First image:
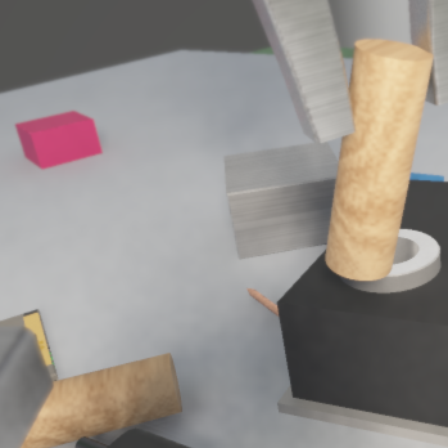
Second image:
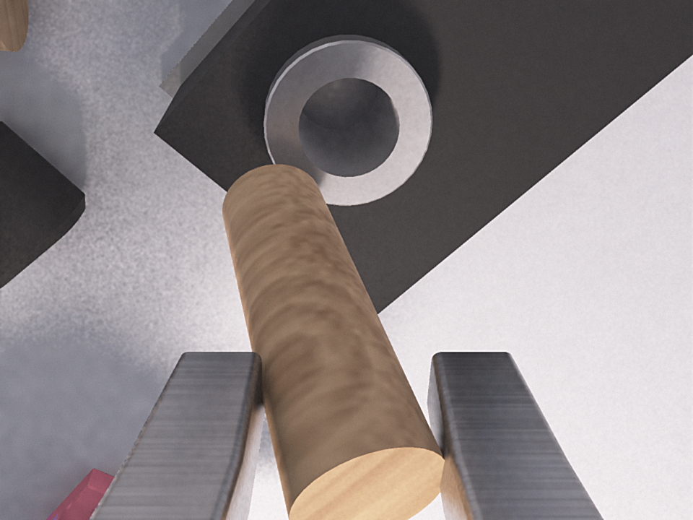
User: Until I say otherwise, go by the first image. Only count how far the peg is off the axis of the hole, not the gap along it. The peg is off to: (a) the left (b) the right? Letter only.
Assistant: a
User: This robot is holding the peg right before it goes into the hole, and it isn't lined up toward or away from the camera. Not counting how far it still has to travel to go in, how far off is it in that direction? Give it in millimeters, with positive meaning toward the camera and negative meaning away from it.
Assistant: +16.6 mm
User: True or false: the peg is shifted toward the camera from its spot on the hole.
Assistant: True
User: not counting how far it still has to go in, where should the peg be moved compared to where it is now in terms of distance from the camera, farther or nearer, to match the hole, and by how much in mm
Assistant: farther, 16.6 mm
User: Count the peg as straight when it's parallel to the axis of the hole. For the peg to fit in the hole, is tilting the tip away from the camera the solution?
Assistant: No
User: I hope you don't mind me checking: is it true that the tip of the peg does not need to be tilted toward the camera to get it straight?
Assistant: No
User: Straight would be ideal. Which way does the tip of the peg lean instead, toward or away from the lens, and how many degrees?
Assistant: Away from the lens, 4°
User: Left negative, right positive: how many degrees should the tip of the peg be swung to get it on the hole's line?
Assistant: 13°
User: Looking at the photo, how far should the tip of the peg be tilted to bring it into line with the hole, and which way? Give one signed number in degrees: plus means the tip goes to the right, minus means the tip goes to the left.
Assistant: 13°
